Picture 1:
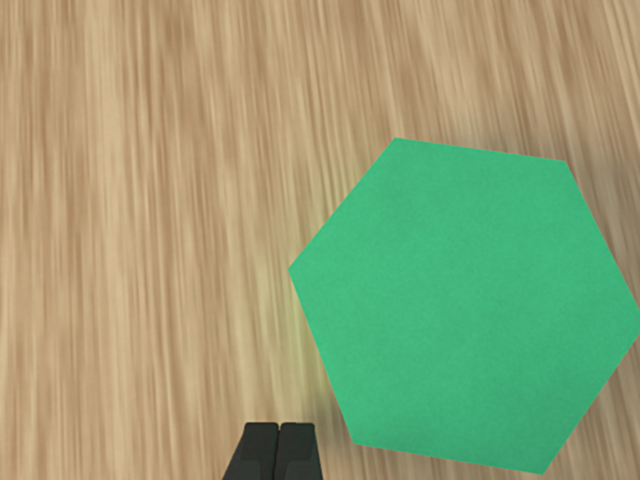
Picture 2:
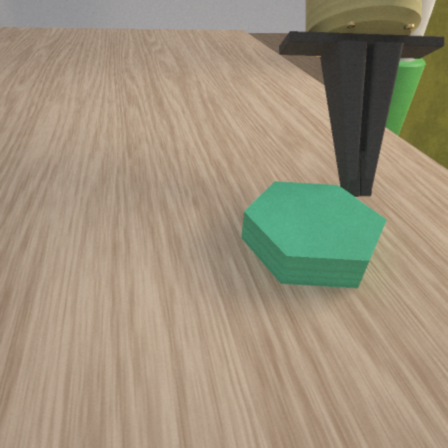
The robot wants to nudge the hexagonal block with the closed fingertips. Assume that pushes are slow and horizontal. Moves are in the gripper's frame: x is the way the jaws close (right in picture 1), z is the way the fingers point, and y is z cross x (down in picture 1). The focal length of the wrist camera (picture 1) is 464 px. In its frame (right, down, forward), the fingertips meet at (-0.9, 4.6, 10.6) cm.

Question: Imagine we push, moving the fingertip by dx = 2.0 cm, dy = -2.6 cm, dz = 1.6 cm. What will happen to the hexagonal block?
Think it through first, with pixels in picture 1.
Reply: The push goes from (280, 440) to (368, 307).
In picture 1, it goes mostly up.
The center of mass is at (452, 297).
The push's line passes left of the center of mass.
Pushing up, left of the center of mass, turns it clockwise.
Answer: It slides, and turns clockwise by about 15° (seen from above).
